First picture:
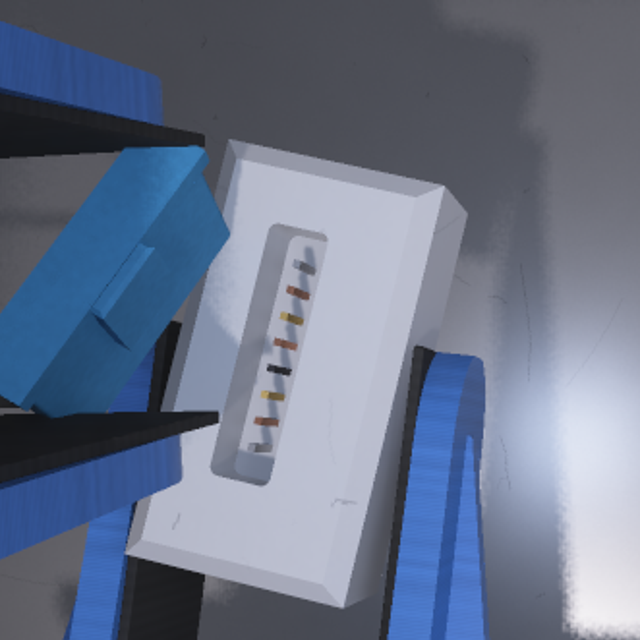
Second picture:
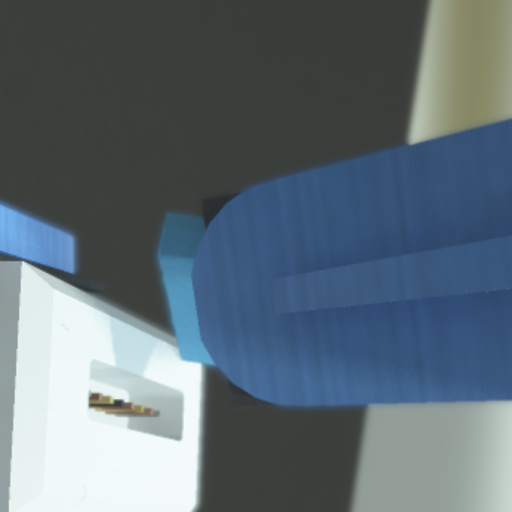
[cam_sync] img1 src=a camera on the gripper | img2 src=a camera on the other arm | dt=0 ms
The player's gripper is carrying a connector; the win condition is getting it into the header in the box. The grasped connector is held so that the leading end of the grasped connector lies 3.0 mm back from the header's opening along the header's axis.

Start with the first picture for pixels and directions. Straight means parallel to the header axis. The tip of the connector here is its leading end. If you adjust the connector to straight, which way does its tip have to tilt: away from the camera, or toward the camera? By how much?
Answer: Toward the camera, 6 degrees
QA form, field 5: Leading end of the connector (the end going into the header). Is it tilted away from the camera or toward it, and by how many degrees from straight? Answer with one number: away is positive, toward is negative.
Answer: 6°
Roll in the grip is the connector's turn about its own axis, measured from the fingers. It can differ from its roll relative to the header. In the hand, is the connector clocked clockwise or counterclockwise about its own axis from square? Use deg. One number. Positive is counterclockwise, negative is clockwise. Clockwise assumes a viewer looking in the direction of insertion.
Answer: -33
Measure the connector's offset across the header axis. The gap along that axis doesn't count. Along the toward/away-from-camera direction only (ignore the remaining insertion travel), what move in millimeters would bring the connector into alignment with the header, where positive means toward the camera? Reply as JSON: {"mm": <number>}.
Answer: {"mm": 11.5}
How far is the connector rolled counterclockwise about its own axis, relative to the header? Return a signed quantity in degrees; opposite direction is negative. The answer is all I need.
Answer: -17
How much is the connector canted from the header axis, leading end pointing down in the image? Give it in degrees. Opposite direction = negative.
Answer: +13
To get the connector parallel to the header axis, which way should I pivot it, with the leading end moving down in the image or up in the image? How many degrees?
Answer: up, 13°
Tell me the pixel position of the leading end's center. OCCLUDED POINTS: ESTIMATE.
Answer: (137, 322)
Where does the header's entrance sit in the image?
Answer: (269, 353)
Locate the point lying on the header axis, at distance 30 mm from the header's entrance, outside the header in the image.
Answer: (137, 318)
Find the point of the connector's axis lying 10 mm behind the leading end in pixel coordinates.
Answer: (108, 286)
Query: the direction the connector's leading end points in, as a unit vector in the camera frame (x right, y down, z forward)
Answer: [-0.07, 0.28, 0.96]
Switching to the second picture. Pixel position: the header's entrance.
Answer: (141, 404)
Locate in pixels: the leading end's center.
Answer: (173, 293)
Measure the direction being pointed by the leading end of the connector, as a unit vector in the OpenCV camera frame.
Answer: [-0.99, -0.13, -0.04]
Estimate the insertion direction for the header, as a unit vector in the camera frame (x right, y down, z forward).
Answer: [-0.98, -0.02, 0.18]
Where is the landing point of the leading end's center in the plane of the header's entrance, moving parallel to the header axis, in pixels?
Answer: (146, 293)
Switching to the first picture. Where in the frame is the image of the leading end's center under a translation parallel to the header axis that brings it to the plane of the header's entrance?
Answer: (150, 325)
